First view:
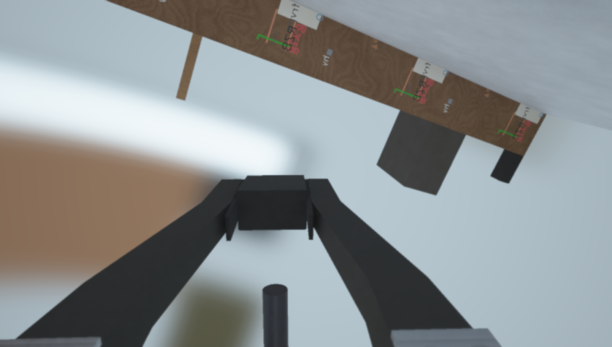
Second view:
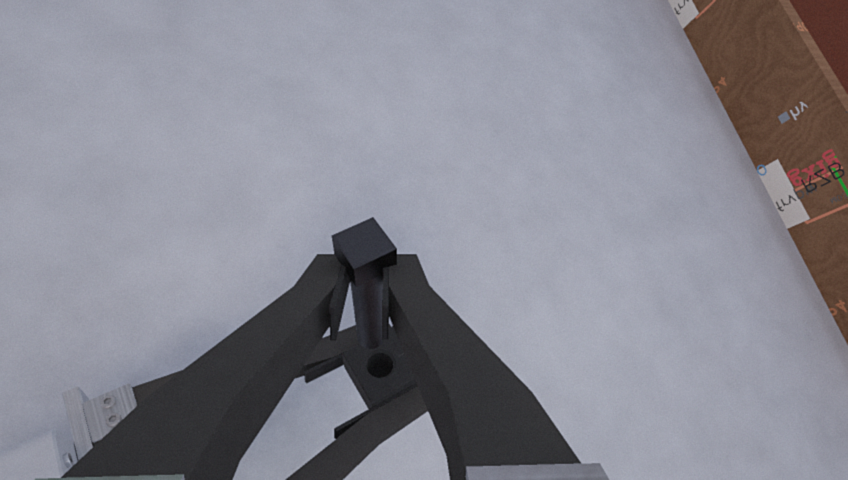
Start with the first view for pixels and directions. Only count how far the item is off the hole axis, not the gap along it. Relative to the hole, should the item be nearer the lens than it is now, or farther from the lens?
Farther

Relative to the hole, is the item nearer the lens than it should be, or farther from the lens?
Nearer
